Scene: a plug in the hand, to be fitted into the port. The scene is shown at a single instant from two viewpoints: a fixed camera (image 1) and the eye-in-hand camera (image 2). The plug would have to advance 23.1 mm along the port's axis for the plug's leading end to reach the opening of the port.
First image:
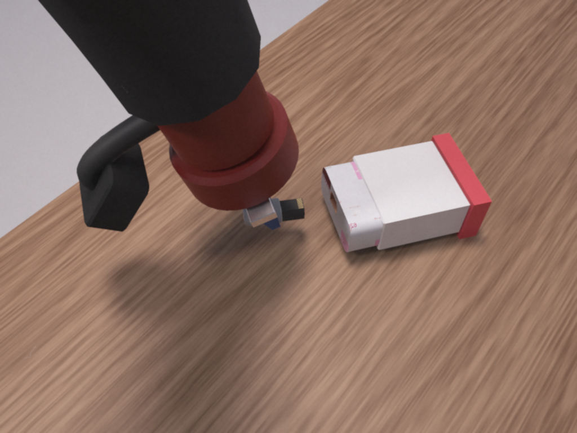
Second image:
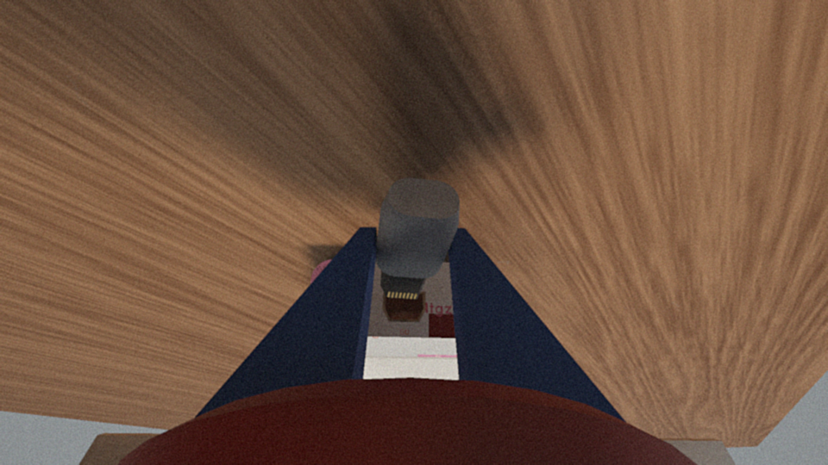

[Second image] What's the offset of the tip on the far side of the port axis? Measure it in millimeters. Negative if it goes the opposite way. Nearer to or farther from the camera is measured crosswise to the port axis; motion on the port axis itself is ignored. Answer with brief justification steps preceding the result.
The second image: tip at (401, 284), port at (404, 306)
The first image: tip at (303, 207), port at (333, 201)
Let g be the gap along the axis, d the offset away from the second image's camera, and s the offset to the right in the second image
s ≈ -1.1 mm
In the second image it looks 6.5 mm out along the axis: 0.39 g + 0.92 d + 0.01 s = 6.5
In the first image it looks 21.6 mm out along the axis: 0.97 g + 0.2 d + 0.15 s = 21.6
Solving: g = 23.0 mm, d = -2.7 mm
Answer: -2.7
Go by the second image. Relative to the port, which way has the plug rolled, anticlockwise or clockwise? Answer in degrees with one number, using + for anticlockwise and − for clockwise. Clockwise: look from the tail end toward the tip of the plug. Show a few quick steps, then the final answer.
Across its tip, its midline runs from (380, 282) to (422, 286)
Matched to the port, that would run from (380, 282) to (422, 286)
So it's rolled about 0°
Answer: 0
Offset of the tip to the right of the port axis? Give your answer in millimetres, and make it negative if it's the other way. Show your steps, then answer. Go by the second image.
Tip at (401, 284), port at (404, 306)
Gap along the axis ≈ 23.1 mm
Pushed straight in, it lands at (400, 313)
Its miss has a component of 3.2 px to the left
Scale that way ≈ 2.79 px/mm
Offset = 3.2 / 2.79 = 1.1 mm
Answer: -1.1
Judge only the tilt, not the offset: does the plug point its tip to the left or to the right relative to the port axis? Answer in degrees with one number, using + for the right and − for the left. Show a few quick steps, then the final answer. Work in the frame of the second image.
Tip at (401, 284)
30 mm back along its center line: (416, 228)
If it were straight, that would be at (403, 228)
The difference has a component of 12.7 px to the right
At about 4.15 px/mm, that's 12.7 / 4.15 = 3.1 mm
Its tail end leans asin(3.1 / 30) = 6° that way, so its tip points to the left
Answer: -6
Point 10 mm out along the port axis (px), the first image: (320, 204)
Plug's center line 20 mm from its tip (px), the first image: (274, 210)
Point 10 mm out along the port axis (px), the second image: (404, 294)
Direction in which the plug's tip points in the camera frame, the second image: [-0.14, 0.56, 0.81]
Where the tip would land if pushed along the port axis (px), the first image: (334, 200)
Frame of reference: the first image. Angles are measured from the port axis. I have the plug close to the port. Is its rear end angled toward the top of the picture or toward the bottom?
Top
